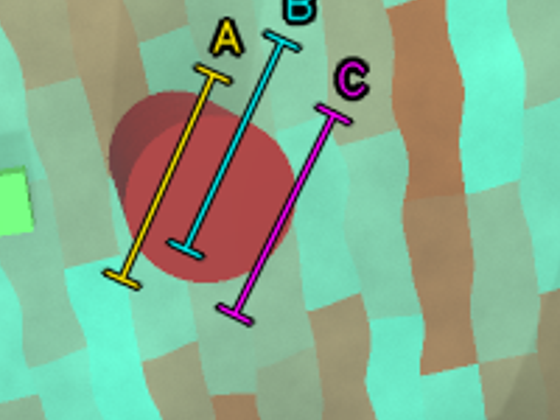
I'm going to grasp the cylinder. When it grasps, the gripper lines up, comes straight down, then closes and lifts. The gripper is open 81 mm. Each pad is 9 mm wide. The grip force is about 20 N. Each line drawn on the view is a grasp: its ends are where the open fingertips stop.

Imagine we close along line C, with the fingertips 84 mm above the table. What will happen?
It slips out as the fingers close.
